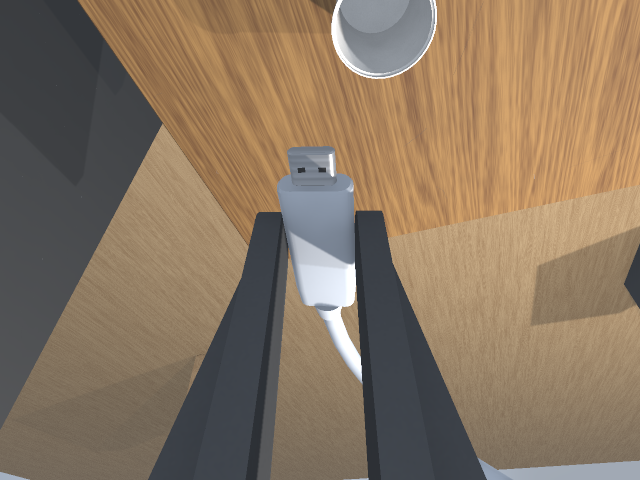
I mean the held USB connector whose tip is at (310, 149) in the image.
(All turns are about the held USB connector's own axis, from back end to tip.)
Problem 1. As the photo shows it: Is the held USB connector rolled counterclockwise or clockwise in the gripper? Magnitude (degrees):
4° clockwise
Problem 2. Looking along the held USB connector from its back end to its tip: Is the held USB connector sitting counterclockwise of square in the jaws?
yes
